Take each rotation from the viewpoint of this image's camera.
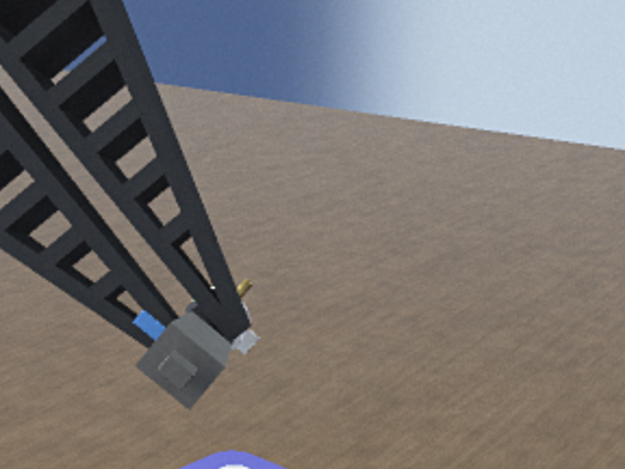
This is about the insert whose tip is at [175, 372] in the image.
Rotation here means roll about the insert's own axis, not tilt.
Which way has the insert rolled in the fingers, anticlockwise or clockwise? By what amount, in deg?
Anticlockwise, 11.2°
